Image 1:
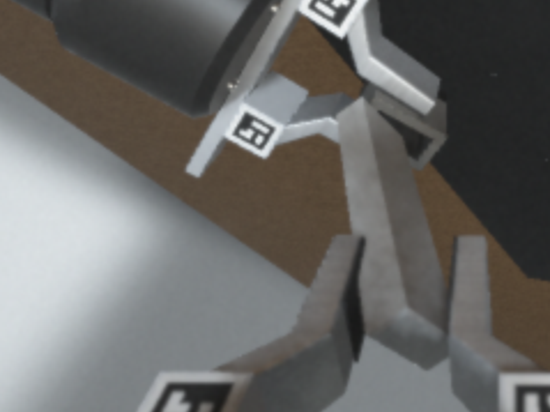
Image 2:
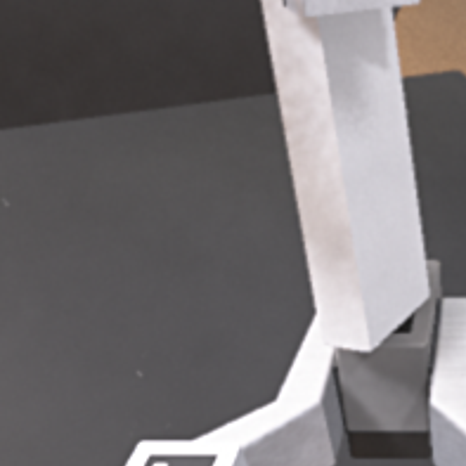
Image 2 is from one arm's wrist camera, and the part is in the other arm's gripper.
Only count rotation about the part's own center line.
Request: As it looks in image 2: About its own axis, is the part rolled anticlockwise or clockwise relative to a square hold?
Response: Anticlockwise

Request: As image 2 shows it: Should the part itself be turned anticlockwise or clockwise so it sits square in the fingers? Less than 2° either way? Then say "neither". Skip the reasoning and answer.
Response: Clockwise

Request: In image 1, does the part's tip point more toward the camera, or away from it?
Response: Away

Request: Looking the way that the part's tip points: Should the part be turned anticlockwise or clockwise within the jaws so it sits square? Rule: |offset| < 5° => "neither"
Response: Clockwise
